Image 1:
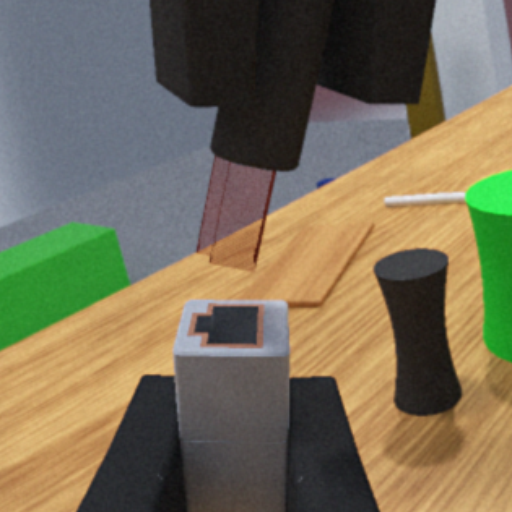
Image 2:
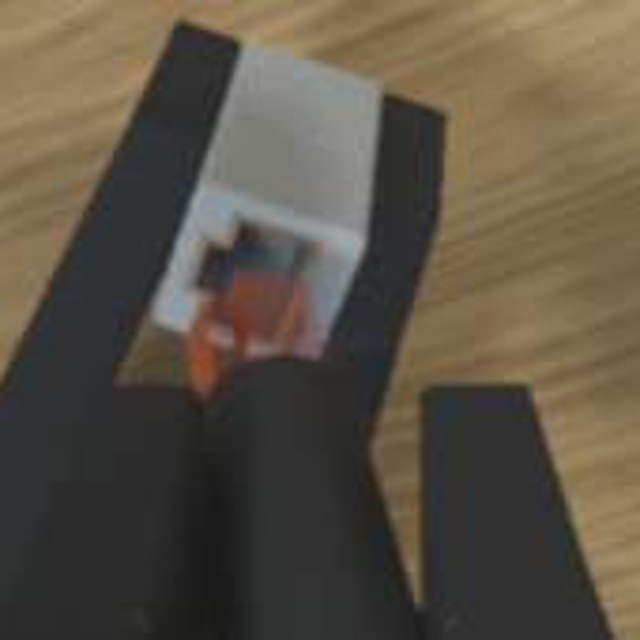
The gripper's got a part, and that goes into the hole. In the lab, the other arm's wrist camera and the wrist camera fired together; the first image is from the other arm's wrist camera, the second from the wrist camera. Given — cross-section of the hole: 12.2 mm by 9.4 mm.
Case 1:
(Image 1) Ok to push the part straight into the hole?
No. Tilt the part's rear end 12° left and 5° closer to the camera, pivoting on its tip. Shift the part 2.2 mm closer to the camera. Then guide it straight in.
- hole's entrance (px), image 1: (233, 324)
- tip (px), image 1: (233, 256)
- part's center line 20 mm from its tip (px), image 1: (260, 125)
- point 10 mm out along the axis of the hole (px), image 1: (232, 264)
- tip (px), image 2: (252, 326)
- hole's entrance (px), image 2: (257, 283)
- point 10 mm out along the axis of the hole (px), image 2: (244, 342)
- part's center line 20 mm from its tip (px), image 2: (280, 460)
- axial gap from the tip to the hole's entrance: 10.4 mm
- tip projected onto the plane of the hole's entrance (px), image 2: (265, 266)
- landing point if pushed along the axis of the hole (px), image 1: (235, 317)

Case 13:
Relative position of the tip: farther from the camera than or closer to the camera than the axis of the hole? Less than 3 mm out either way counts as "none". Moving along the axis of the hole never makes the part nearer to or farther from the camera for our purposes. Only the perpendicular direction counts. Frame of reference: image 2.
none

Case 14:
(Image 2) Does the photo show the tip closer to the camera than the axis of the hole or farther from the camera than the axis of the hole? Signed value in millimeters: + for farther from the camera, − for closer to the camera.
-2.2
